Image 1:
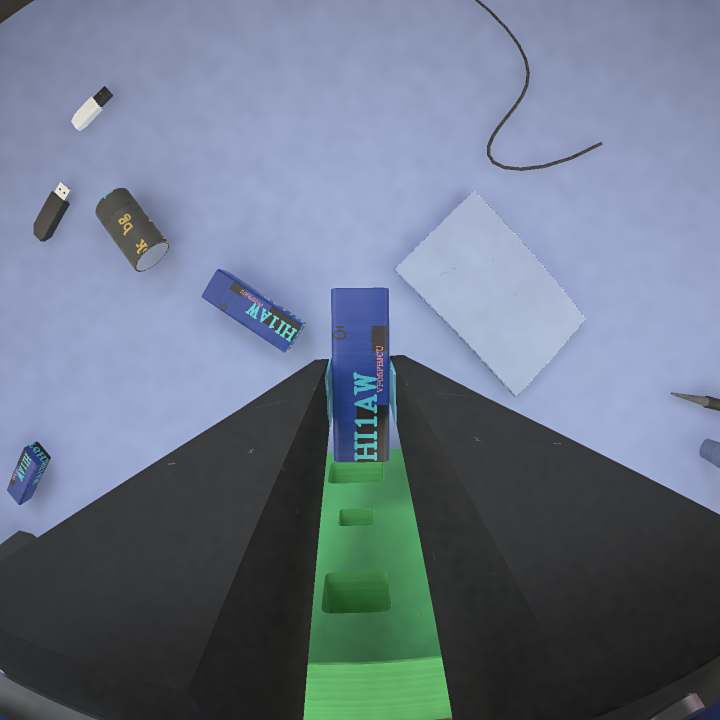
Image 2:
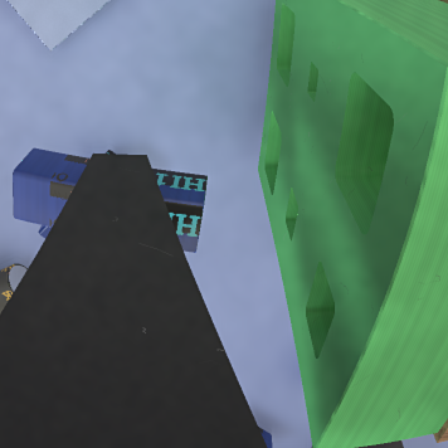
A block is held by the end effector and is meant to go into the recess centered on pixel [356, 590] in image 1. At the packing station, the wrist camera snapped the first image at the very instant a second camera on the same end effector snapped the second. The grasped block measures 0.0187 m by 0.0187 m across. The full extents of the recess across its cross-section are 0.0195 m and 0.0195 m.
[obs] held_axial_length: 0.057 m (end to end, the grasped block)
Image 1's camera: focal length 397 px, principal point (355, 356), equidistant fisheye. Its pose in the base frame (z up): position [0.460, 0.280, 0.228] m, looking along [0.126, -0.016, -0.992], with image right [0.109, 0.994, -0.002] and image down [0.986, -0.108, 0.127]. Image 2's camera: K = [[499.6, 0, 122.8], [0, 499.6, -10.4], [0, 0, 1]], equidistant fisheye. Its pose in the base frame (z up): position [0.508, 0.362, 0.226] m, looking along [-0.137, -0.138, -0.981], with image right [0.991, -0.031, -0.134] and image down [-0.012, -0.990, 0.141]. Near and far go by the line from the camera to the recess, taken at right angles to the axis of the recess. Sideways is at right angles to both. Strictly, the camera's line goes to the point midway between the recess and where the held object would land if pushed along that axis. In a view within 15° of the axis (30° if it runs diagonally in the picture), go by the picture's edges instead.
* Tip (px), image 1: (361, 454)
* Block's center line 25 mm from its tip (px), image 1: (360, 384)
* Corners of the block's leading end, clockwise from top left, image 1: (336, 447), (386, 446), (389, 462), (333, 462)
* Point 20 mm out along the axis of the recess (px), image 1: (352, 537)
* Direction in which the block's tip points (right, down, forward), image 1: [0.01, 1.00, 0.05]
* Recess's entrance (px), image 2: (318, 309)
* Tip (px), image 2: (202, 213)
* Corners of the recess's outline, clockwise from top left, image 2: (319, 257), (336, 308), (316, 362), (304, 310)
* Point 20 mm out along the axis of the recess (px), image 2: (238, 311)
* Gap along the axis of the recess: 29 mm
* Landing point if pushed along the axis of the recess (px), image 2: (296, 215)
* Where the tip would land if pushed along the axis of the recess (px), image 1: (365, 524)
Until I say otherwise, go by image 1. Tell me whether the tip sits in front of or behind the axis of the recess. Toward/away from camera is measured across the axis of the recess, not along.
Behind
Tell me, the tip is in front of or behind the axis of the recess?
Behind
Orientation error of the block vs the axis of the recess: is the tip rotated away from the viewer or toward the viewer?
Toward
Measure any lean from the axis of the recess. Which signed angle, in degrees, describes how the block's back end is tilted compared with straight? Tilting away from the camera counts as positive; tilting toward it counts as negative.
+4°
